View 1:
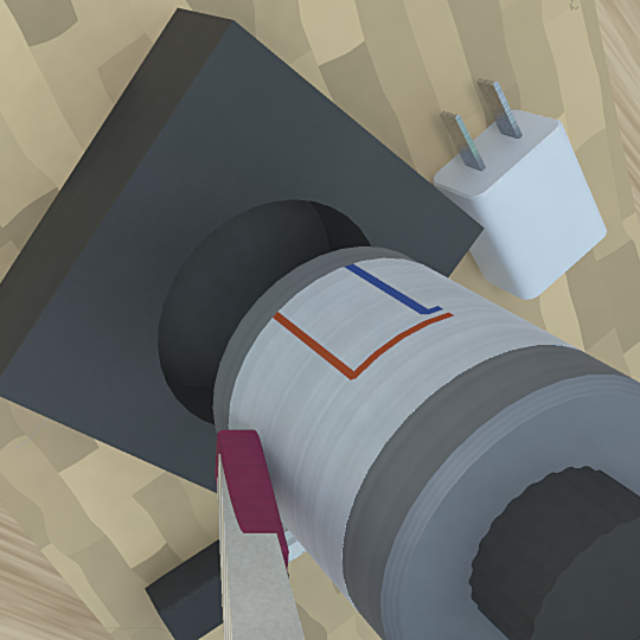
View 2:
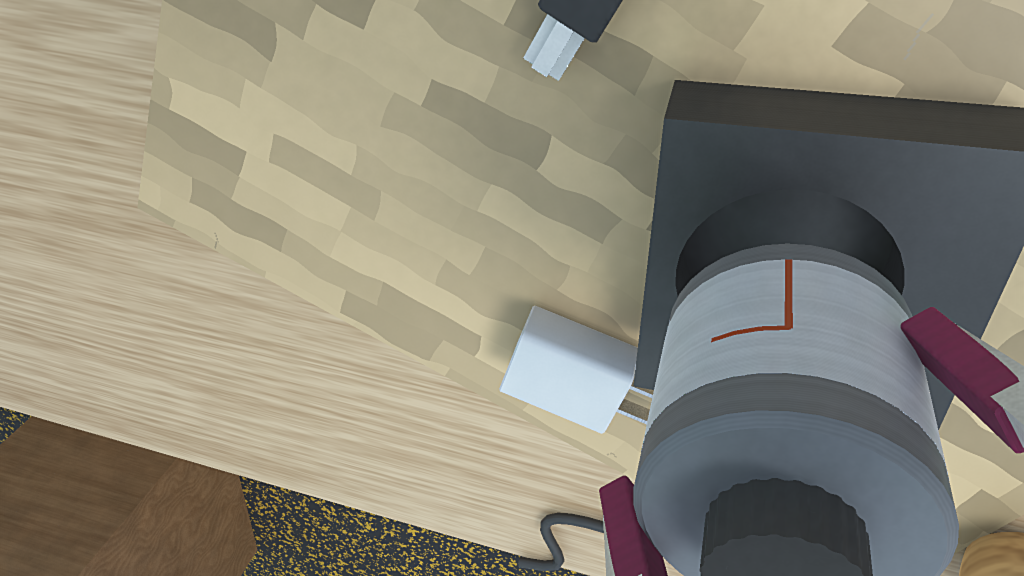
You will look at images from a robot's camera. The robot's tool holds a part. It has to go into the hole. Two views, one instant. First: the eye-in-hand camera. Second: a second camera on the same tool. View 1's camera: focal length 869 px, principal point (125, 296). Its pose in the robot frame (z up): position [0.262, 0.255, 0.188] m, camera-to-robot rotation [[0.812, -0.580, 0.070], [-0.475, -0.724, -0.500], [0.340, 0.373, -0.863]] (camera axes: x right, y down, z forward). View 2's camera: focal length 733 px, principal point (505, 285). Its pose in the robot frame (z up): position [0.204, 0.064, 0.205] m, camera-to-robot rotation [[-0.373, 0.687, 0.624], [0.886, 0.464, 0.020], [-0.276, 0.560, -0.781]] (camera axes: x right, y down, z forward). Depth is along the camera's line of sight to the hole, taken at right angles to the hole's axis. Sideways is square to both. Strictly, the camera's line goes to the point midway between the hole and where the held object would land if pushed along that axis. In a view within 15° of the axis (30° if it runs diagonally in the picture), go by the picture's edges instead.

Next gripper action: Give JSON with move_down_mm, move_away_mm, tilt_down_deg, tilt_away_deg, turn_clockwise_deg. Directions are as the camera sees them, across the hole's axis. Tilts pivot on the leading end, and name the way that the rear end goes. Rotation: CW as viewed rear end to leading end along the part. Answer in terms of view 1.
{"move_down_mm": -0.6, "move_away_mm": -0.5, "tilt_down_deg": 0, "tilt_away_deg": -1, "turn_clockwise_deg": 0}
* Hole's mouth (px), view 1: (273, 320)
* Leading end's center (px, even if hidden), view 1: (329, 370)
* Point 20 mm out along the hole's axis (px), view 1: (319, 357)
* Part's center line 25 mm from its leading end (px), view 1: (406, 432)
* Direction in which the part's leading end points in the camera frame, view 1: [-0.36, -0.38, 0.85]
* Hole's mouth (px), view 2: (784, 285)
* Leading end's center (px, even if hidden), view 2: (785, 337)
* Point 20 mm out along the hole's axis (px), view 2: (786, 329)
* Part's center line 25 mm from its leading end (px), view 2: (784, 407)
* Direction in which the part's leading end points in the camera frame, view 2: [0.30, -0.56, 0.78]
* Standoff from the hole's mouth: 24.2 mm
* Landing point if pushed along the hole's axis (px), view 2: (783, 282)
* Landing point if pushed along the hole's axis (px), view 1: (273, 323)
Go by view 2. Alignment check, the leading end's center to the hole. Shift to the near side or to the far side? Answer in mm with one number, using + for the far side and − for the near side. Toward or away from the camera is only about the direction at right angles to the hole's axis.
0.8
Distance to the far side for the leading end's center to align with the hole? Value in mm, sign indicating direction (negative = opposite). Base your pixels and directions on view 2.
0.8
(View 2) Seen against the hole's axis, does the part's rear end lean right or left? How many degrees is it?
1° left
